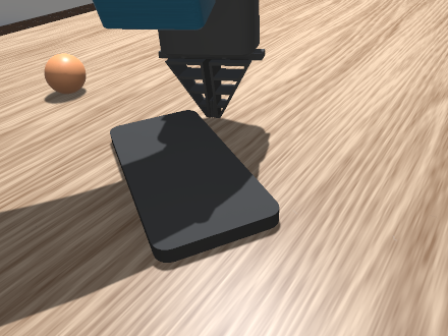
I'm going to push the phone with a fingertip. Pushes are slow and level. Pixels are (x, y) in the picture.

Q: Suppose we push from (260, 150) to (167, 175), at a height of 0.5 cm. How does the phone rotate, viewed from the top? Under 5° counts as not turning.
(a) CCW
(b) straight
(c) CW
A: c
